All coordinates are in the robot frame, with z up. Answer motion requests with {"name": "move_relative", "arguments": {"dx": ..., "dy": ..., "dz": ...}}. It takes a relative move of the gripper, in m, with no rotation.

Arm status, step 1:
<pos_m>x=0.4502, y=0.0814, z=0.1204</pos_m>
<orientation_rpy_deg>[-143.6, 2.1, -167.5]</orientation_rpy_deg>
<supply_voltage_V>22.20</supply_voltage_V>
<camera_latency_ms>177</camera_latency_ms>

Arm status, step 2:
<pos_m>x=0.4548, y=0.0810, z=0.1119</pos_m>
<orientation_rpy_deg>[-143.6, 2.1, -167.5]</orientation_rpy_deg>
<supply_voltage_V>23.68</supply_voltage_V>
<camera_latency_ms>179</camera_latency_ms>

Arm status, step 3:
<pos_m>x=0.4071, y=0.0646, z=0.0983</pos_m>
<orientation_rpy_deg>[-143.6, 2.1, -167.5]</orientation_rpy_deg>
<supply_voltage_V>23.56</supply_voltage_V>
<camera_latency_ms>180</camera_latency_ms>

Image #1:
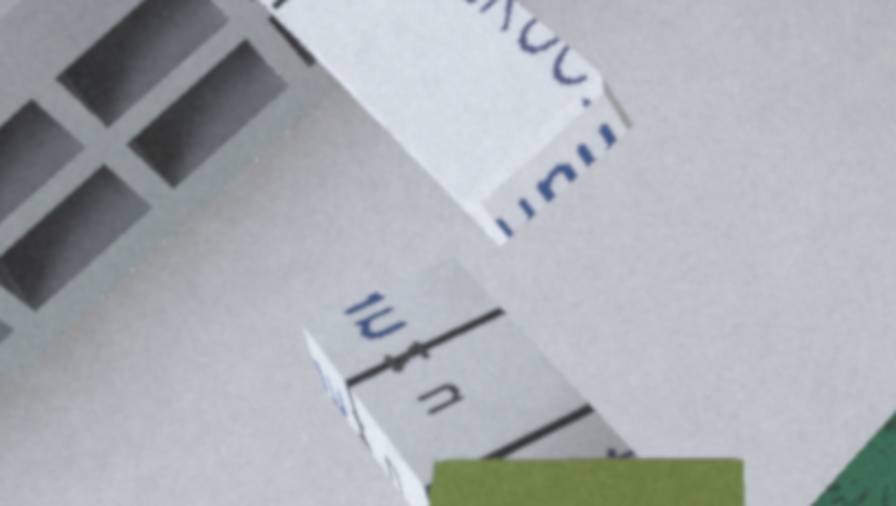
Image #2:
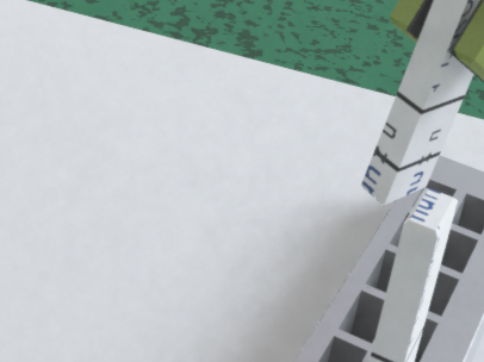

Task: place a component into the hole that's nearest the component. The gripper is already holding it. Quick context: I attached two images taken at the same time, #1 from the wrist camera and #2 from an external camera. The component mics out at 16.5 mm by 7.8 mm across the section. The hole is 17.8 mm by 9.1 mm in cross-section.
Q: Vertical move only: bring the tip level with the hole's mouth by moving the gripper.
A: {"name": "move_relative", "arguments": {"dx": 0.0000, "dy": 0.0000, "dz": -0.0395}}

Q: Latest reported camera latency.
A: 180 ms

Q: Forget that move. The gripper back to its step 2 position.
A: {"name": "move_relative", "arguments": {"dx": 0.0477, "dy": 0.0164, "dz": 0.0136}}
